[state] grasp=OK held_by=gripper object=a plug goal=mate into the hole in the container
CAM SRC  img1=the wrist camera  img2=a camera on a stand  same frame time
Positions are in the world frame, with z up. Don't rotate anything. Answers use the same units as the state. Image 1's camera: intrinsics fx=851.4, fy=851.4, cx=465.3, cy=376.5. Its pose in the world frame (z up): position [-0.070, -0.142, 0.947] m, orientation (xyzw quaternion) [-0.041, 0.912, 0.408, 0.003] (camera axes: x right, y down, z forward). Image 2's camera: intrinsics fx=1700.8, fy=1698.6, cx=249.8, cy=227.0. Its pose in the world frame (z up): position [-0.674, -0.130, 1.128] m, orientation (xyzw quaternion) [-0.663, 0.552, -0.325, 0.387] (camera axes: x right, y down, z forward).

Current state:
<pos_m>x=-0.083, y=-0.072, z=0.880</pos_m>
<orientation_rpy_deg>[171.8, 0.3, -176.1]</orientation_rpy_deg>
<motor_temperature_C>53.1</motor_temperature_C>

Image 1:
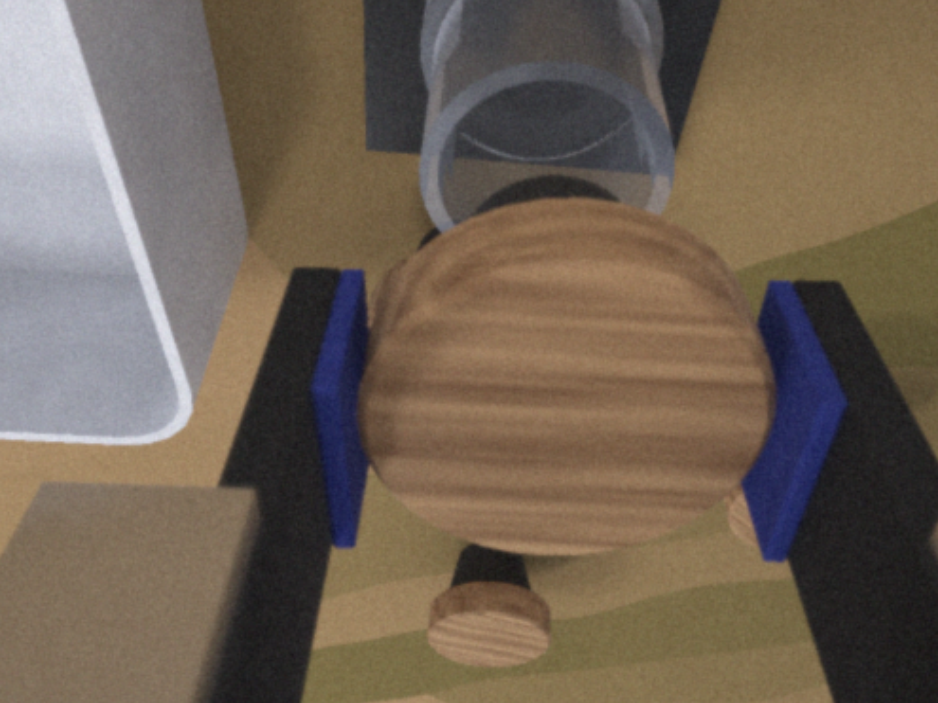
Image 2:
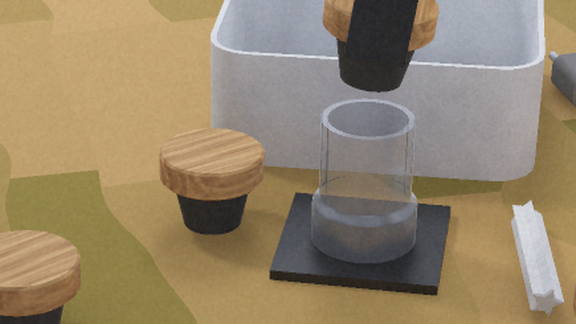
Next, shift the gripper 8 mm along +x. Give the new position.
x=-0.075, y=-0.072, z=0.880

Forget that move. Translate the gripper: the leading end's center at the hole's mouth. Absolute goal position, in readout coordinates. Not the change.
x=-0.083, y=-0.072, z=0.863

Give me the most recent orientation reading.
[171.8, 0.3, -176.1]
